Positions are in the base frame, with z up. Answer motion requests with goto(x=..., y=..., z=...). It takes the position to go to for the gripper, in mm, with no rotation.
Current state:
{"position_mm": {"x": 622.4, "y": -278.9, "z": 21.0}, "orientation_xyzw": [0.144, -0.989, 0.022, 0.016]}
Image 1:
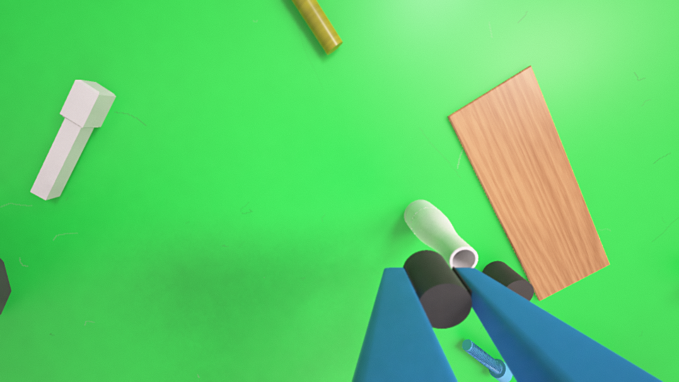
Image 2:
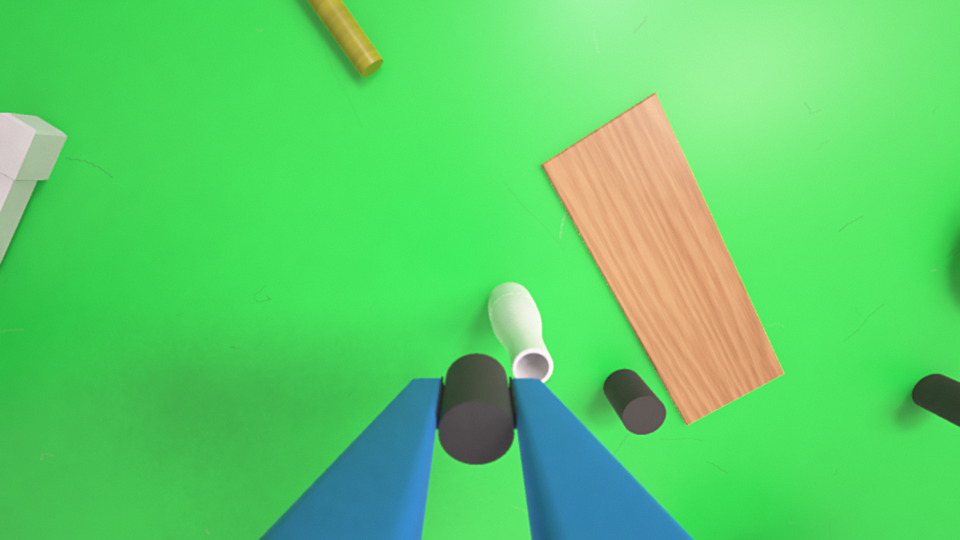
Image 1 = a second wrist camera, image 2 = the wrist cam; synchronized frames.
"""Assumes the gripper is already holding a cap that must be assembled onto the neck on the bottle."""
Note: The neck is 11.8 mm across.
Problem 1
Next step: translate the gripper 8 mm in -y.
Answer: goto(x=622.4, y=-286.9, z=21.0)

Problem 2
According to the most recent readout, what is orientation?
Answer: [0.144, -0.989, 0.022, 0.016]

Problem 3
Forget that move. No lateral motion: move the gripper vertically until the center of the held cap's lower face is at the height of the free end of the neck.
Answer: goto(x=622.4, y=-278.9, z=20.4)
